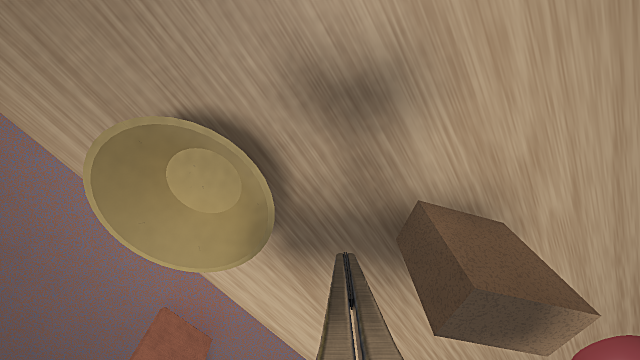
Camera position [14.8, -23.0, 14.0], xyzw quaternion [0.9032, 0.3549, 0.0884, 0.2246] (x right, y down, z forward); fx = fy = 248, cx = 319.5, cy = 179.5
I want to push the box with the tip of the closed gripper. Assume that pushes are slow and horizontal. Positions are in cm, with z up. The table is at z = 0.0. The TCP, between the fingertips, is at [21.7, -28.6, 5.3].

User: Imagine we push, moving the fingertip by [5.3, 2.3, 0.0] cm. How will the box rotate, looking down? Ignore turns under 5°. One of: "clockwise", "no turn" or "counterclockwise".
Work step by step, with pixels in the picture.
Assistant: The push goes from [345, 257] to [449, 284].
In the picture, it goes mostly right.
The center of mass is at [474, 268]. Projected to the push's height, it's at [494, 296].
The push's line passes through the center of mass.
Pushing right, through the center of mass, slides it with almost no turn.
Answer: no turn
